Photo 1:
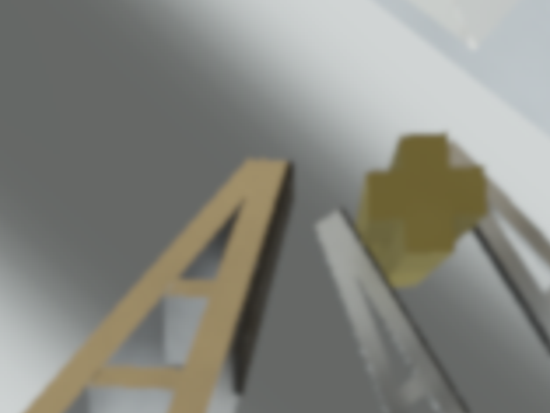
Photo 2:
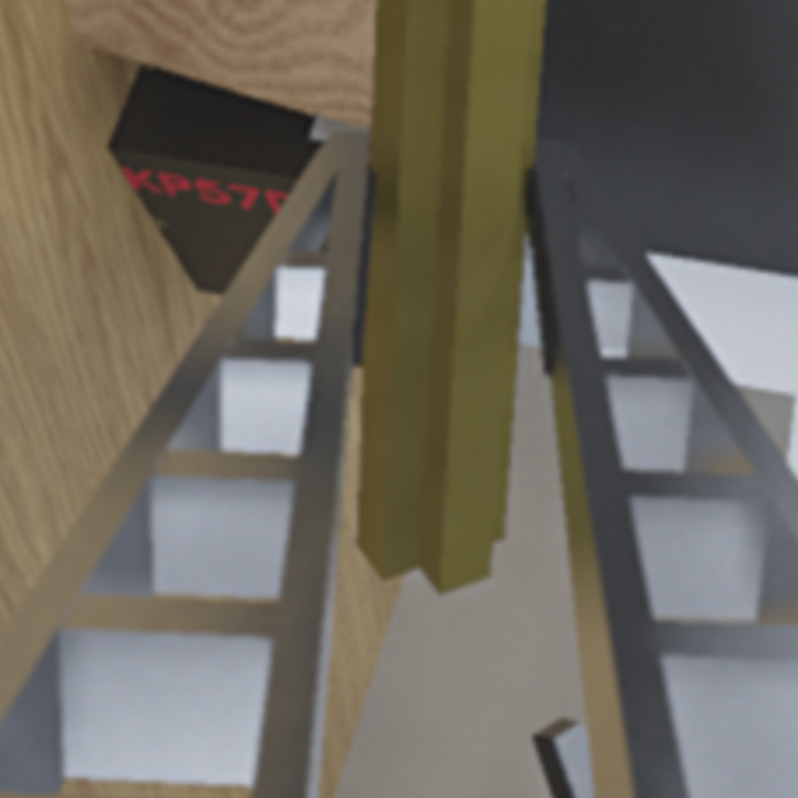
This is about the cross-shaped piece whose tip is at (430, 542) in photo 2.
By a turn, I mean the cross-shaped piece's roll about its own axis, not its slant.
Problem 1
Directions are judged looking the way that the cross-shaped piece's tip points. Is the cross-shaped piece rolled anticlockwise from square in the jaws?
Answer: Yes
